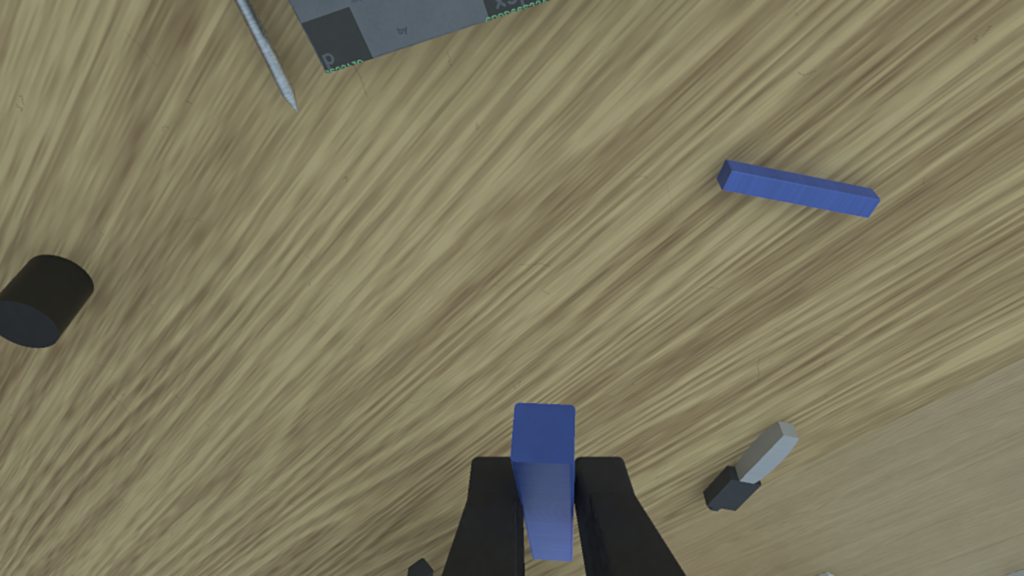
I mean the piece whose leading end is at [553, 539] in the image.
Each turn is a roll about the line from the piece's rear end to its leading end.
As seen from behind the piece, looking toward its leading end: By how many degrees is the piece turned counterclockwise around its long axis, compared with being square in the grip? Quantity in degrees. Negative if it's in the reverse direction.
-4

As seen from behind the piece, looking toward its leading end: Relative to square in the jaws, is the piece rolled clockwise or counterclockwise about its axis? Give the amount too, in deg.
4° clockwise
